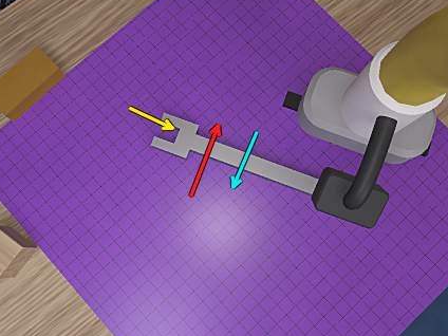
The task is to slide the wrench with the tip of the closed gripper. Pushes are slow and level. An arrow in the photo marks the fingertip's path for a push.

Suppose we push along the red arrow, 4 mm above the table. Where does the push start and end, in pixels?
From (191, 195) to (218, 125)

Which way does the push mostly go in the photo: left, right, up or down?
up

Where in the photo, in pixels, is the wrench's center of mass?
(240, 160)

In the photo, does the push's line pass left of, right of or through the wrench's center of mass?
Left of it

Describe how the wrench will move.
It slides, and turns clockwise by about 20° (seen from above).
